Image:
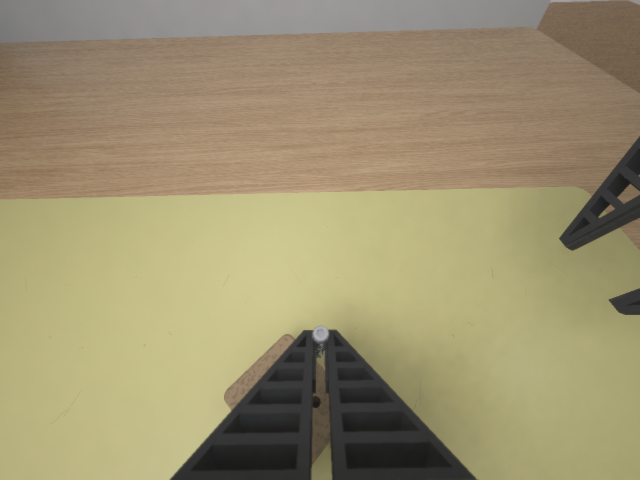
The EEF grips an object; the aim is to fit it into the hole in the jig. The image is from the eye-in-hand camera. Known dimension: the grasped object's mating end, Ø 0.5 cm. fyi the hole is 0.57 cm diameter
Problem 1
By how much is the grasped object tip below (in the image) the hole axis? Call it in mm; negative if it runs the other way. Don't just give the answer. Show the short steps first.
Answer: Tip at (319, 353), hole at (315, 402)
Gap along the axis ≈ 7.9 mm
Pushed straight in, it lands at (319, 357)
Its miss has a component of 44.5 px up in the image
Scale that way ≈ 1.94 px/mm
Offset = 44.5 / 1.94 = 22.9 mm
Answer: -22.9
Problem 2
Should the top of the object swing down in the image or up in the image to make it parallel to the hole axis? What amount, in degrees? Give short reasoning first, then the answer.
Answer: Tip at (319, 353)
30 mm back along its center line: (320, 337)
If it were straight, that would be at (318, 336)
The difference has a component of 0.2 px down in the image
At about 2.09 px/mm, that's 0.2 / 2.09 = 0.1 mm
Its top leans asin(0.1 / 30) = 0° that way
Answer: 0°
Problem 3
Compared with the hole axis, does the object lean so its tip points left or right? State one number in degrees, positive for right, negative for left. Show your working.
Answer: Tip at (319, 353)
30 mm back along its center line: (320, 337)
If it were straight, that would be at (318, 336)
The difference has a component of 1.9 px right
At about 2.07 px/mm, that's 1.9 / 2.07 = 0.9 mm
Its top leans asin(0.9 / 30) = 2° that way, so its tip points left
Answer: -2
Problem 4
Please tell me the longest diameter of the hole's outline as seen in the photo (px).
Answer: 12 px
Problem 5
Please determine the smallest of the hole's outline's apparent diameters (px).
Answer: 10 px
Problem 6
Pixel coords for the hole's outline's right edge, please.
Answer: (320, 402)
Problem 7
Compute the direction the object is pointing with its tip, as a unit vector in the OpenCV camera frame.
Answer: [-0.03, 0.60, 0.80]
